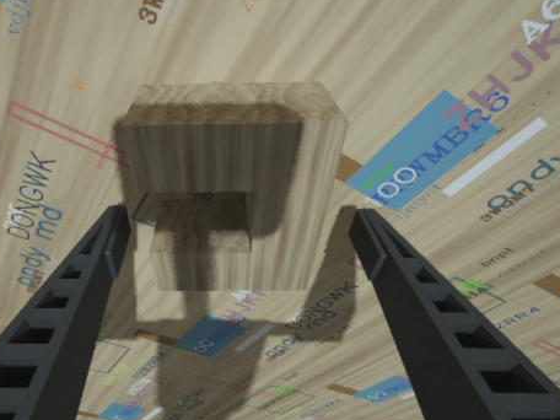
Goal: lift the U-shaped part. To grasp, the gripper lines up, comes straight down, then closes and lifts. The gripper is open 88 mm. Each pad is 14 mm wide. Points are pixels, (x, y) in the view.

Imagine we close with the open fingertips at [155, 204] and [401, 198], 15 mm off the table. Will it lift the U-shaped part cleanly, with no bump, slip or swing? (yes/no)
yes
